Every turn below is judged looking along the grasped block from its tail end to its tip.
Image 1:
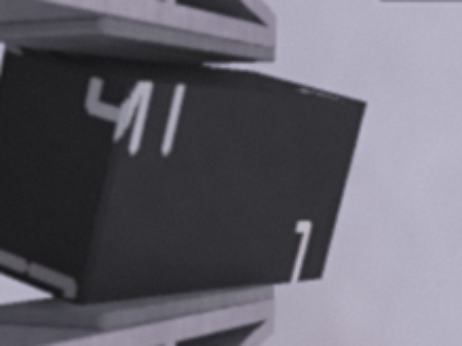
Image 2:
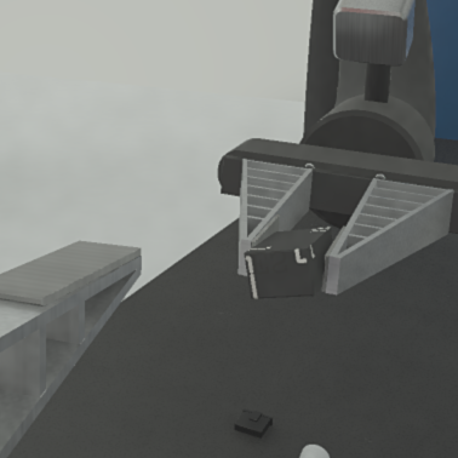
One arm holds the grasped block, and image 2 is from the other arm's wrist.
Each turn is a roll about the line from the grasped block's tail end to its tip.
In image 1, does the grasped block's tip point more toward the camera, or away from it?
Away
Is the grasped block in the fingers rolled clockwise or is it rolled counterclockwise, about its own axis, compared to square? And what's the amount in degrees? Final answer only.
Clockwise, 15.5 deg
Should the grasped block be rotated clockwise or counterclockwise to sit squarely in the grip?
Counterclockwise
